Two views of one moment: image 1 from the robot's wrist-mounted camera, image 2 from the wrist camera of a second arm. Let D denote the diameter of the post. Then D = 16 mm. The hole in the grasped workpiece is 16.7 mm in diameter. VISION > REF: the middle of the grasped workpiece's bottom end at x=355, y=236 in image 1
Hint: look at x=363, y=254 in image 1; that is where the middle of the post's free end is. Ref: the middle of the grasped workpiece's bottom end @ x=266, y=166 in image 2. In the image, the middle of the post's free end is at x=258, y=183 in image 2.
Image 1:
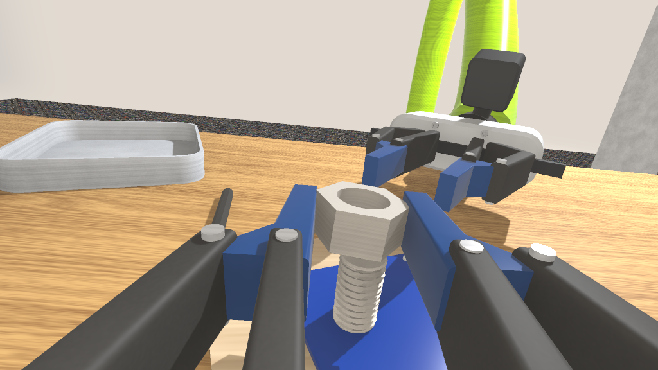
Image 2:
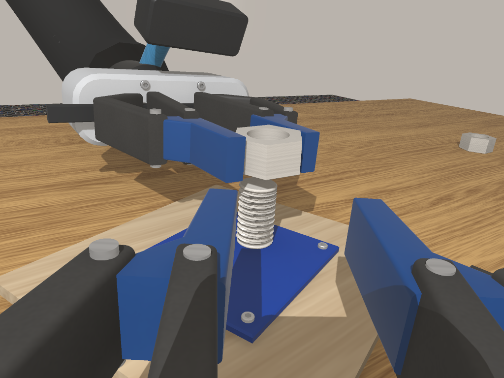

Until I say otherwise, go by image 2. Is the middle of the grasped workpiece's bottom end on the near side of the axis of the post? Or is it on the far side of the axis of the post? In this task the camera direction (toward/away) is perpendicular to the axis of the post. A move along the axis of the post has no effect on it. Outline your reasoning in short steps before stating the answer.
Image 2: leading end at x=266, y=166, post at x=258, y=183
Image 1: leading end at x=355, y=236, post at x=363, y=254
Let g be the gap along the axis, d the offset away from image 2's camera, and s the offset to the right in image 2
s ≈ 2.9 mm
In image 2 it looks 6.8 mm out along the axis: 0.94 g + 0.35 d = 6.8
In image 1 it looks 5.2 mm out along the axis: 0.85 g - 0.48 d + 0.22 s = 5.2
Solving: g = 6.5 mm, d = 2.0 mm
Final answer: far side

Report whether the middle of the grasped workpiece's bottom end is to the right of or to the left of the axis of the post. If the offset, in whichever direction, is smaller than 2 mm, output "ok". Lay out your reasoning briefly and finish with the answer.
Leading end at x=266, y=166, post at x=258, y=183
Gap along the axis ≈ 6.5 mm
Pushed straight on, it lands at x=265, y=182
Its miss has a component of 7.1 px right
Scale that way ≈ 2.46 px/mm
Offset = 7.1 / 2.46 = 2.9 mm
Final answer: right

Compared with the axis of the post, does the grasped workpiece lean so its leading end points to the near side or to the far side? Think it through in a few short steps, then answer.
If it were straight, the grasped workpiece would be seen about 72° from end-on
It's seen about 70° from end-on
Its upper end leans 72 - 70 = 2° to the near side, so its leading end points to the far side
Final answer: far side

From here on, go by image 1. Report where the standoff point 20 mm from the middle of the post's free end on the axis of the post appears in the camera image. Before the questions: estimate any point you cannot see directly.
x=372, y=199

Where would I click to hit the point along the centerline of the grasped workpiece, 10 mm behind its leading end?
x=361, y=208

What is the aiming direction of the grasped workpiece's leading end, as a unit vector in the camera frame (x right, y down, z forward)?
[-0.14, 0.93, 0.33]

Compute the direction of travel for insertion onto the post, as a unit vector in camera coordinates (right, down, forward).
[-0.09, 0.93, 0.35]

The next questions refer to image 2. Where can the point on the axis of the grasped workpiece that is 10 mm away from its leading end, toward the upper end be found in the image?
x=267, y=142

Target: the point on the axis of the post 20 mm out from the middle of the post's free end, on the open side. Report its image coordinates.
x=261, y=134

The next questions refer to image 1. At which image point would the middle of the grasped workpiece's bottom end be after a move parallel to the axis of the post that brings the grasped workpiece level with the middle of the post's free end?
x=353, y=253
